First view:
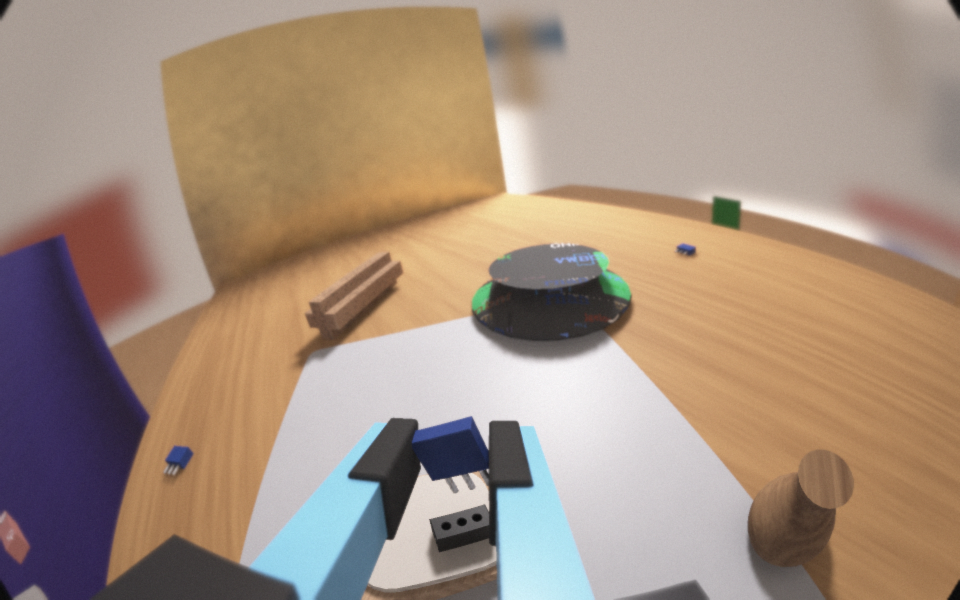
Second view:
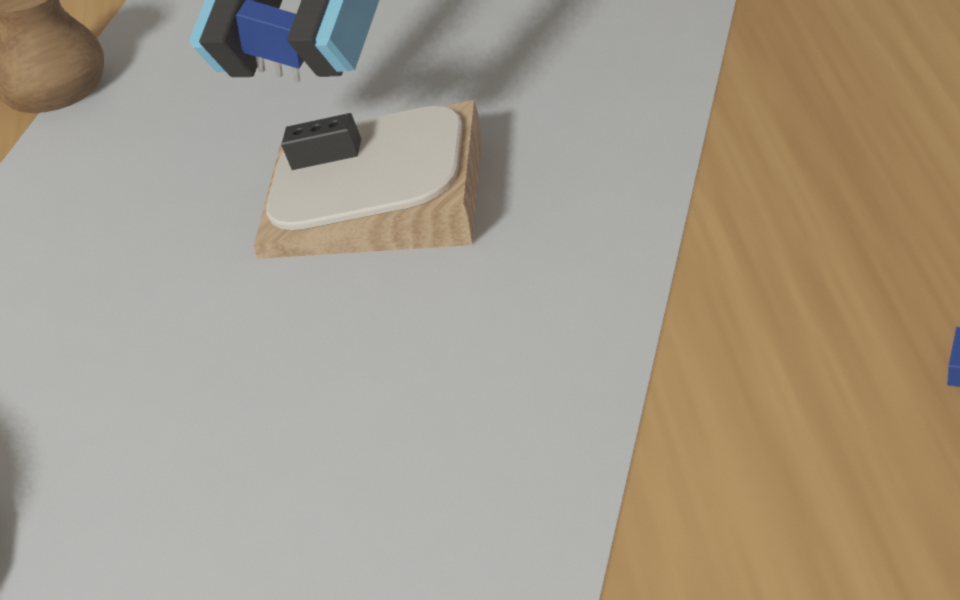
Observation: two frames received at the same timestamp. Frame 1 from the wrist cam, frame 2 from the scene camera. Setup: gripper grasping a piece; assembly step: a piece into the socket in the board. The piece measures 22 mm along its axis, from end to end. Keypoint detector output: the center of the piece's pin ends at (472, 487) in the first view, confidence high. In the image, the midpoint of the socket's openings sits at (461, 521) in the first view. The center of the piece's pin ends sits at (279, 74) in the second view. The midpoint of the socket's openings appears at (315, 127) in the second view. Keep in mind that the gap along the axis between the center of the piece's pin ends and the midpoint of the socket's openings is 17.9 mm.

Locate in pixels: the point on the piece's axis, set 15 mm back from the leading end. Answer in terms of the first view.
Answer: (451, 449)
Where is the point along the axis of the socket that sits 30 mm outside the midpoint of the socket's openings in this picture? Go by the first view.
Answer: (456, 464)
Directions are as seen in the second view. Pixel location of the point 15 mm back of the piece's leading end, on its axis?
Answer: (273, 33)
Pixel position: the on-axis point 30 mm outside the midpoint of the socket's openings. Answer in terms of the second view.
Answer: (277, 32)
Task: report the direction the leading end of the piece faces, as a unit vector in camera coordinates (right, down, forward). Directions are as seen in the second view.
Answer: [0.01, 0.59, 0.81]
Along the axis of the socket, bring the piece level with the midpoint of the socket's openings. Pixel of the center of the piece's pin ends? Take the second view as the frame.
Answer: (302, 130)
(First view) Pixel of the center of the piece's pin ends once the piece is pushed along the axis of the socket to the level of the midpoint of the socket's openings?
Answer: (473, 518)
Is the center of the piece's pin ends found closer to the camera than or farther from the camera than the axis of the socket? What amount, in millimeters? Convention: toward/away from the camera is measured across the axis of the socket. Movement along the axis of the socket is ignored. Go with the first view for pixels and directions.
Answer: 0.9 mm farther
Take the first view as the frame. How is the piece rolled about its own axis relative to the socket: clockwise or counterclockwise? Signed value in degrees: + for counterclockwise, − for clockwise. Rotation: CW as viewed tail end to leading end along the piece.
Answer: -21
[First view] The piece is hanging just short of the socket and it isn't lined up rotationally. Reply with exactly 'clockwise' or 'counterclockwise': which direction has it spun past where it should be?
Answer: clockwise
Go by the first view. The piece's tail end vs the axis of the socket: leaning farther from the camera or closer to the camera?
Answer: Farther
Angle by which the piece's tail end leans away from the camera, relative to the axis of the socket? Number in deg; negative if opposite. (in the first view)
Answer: 11
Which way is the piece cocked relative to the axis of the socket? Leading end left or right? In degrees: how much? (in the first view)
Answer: 19 deg right
